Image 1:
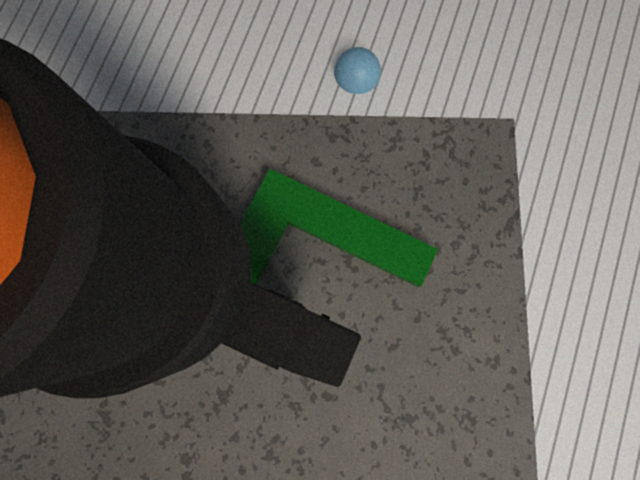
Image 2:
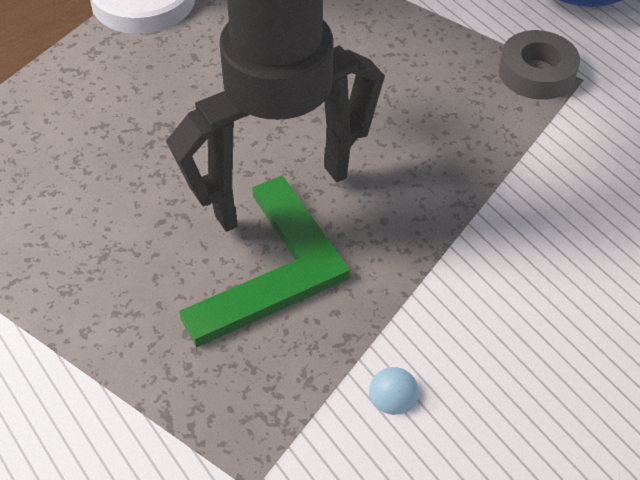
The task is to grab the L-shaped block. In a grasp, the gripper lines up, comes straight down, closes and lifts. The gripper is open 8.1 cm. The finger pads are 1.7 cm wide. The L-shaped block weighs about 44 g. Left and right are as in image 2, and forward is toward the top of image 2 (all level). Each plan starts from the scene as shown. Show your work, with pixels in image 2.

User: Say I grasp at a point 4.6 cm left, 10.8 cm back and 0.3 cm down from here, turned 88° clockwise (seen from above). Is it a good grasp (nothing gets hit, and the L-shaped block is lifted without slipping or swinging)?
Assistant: Open fingertips: [179, 282] and [239, 370]
Their height above the table: 0.7 cm
Way in: clear.
The fingers overlap it by 0.3 cm from their tips.
Width at the pads: 2.4 cm
Once gripped, the pads press on it head-on.
Weight: about 44 g
Center of mass: [276, 264], 6.5 cm horizontally from the middle of where it's gripped
The pads can hold that.
Answer: Yes

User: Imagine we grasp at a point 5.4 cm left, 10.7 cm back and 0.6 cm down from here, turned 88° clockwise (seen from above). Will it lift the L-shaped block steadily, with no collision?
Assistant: Open fingertips: [167, 284] and [226, 372]
Their height above the table: 0.4 cm
Way in: clear.
The fingers overlap it by 0.6 cm from their tips.
Width at the pads: 2.5 cm
Once gripped, the pads press on it head-on.
Weight: about 44 g
Center of mass: [276, 264], 7.2 cm horizontally from the middle of where it's gripped
The pads can hold that.
Answer: Yes.
